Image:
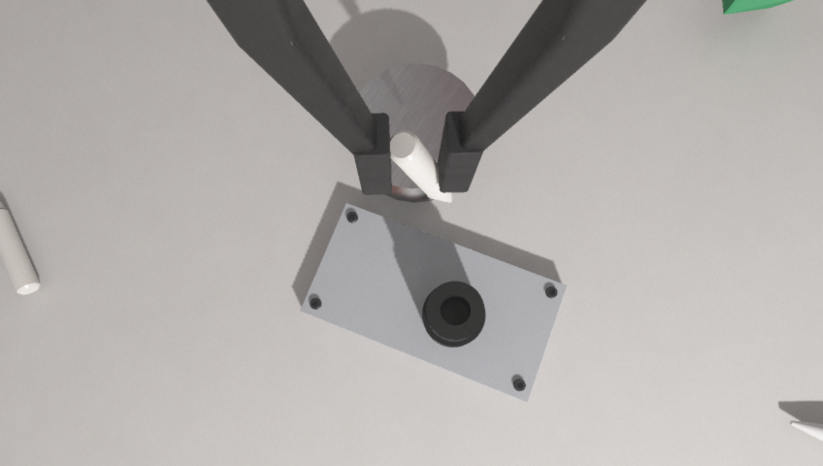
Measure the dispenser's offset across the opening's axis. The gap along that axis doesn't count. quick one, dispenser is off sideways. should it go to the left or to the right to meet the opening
to the right

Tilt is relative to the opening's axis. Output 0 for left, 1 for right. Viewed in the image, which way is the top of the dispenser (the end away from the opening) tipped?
0

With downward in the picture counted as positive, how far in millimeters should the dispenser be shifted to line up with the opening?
+41 mm

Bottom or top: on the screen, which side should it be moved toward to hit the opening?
bottom
